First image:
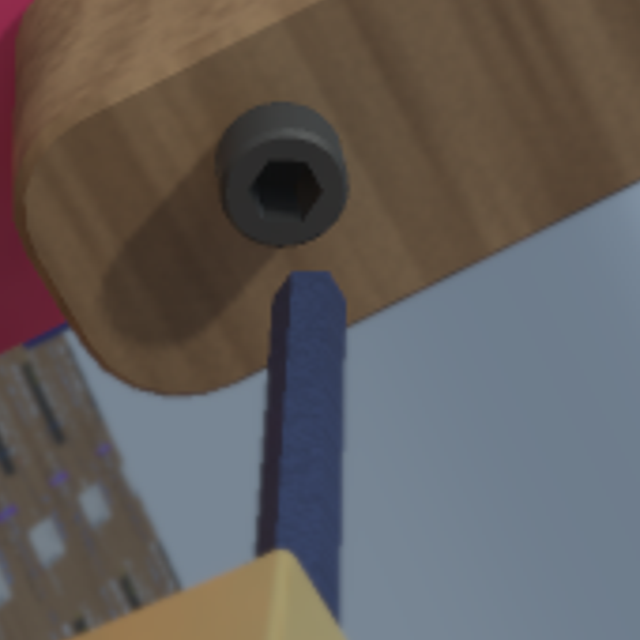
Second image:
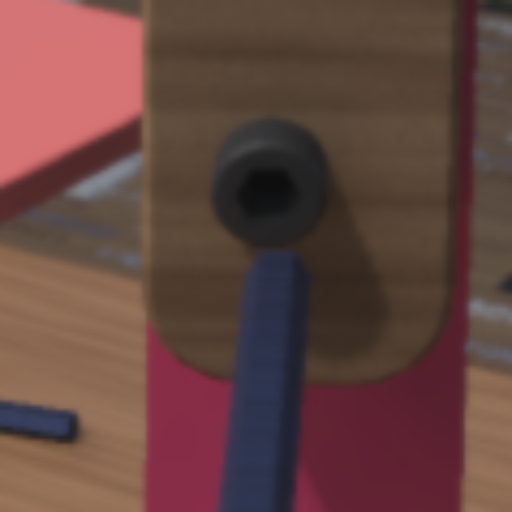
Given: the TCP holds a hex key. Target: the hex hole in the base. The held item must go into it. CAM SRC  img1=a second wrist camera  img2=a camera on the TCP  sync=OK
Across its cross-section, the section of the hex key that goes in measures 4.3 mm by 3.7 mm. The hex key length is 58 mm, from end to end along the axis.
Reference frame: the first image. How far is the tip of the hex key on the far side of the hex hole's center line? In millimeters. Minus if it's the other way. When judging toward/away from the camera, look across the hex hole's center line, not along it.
1
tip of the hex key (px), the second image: [278, 274]
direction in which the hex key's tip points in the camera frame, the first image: [0.00, -0.34, 0.94]
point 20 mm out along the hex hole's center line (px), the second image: [251, 331]
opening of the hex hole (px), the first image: [285, 191]
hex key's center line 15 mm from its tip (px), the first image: [302, 448]
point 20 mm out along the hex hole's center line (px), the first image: [319, 351]
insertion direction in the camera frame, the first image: [-0.13, -0.28, 0.95]
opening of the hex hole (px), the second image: [268, 196]
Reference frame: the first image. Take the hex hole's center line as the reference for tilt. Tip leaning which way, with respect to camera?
Toward the camera.
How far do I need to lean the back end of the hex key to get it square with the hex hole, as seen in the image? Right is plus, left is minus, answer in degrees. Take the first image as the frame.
7.8°
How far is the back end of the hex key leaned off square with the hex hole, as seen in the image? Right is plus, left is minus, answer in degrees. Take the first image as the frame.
-7.8°
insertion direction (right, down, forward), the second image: [-0.01, -0.21, 0.98]
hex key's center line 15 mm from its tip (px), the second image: [264, 418]
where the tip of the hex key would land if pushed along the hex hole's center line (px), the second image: [286, 200]
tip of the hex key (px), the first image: [309, 296]
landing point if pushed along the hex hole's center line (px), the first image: [290, 208]
